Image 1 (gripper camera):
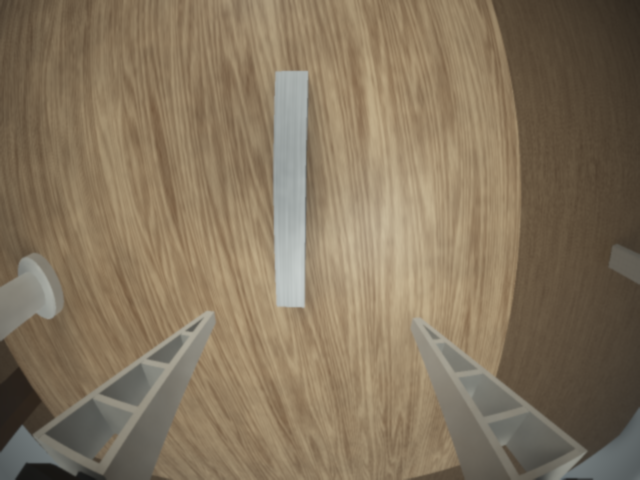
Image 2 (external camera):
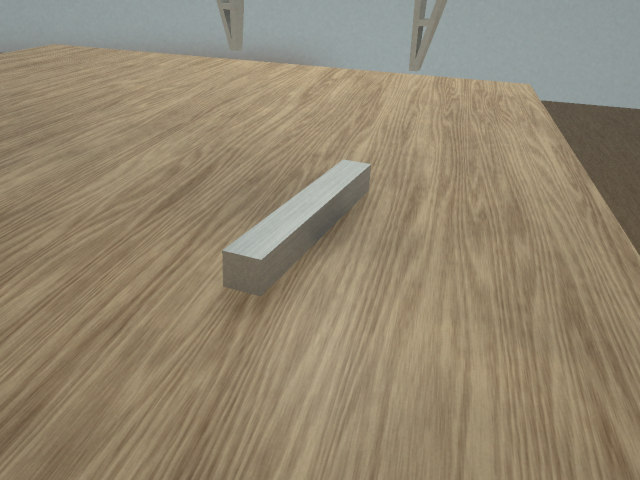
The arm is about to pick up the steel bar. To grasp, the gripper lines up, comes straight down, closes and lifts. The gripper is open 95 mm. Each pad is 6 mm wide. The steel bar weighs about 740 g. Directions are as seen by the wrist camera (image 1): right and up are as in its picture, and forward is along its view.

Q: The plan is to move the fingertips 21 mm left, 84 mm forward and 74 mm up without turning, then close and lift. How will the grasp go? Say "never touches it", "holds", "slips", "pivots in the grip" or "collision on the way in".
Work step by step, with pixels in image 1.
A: Open fingertips: [227, 193] and [350, 196]
Their height above the table: 15 mm
Way in: clear.
The fingers overlap it by 7 mm from their tips.
Width at the pads: 23 mm
Once gripped, the pads press on it head-on.
Weight: about 740 g
Center of mass: [290, 193], 0 mm horizontally from the middle of where it's gripped
The pads can hold that.
Answer: holds

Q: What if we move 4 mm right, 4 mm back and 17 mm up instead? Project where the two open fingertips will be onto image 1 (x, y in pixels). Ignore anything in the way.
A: [217, 283] and [423, 289]

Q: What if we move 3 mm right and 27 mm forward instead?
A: [235, 304] and [401, 309]

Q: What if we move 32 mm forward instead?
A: [233, 303] and [395, 308]

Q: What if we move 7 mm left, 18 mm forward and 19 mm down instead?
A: [216, 340] and [386, 347]
